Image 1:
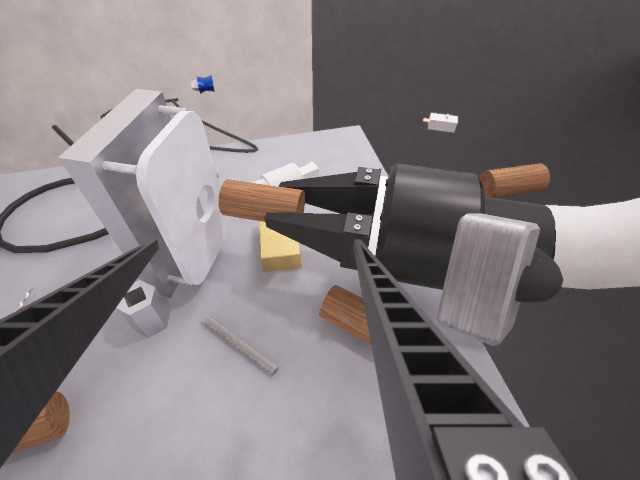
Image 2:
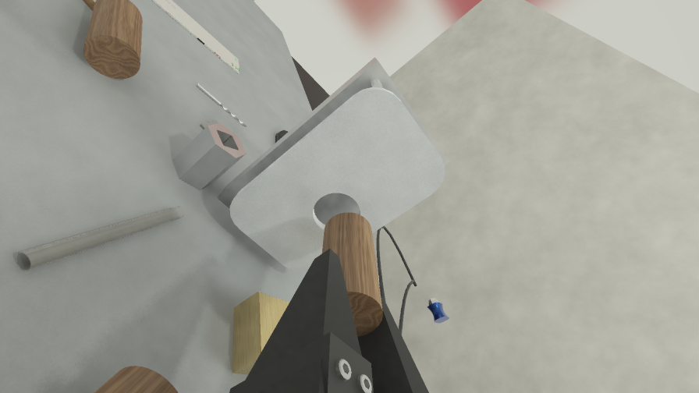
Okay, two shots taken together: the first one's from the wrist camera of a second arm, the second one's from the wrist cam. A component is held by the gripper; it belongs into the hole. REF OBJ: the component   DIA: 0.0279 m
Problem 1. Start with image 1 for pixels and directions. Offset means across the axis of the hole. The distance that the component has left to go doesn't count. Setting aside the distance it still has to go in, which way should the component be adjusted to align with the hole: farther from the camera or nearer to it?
Nearer

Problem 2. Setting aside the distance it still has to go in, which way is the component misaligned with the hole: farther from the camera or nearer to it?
Farther
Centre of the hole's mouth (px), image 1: [205, 203]
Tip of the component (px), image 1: [226, 197]
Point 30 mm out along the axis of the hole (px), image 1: [242, 209]
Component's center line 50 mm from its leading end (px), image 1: [289, 207]
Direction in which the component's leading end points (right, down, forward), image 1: [-0.97, -0.16, 0.15]
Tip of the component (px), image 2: [347, 232]
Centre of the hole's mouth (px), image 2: [336, 213]
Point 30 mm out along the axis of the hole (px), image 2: [335, 243]
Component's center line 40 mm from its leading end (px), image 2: [348, 282]
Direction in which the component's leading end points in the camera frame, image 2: [-0.02, -0.49, 0.87]
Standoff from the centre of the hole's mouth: 15 mm
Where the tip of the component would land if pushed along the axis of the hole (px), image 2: [347, 218]
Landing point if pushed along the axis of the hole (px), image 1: [208, 194]

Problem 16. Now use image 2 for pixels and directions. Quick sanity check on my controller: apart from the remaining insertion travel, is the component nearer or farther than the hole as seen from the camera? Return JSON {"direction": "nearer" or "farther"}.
{"direction": "farther"}

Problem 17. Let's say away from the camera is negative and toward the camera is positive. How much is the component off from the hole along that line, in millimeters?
-4 mm
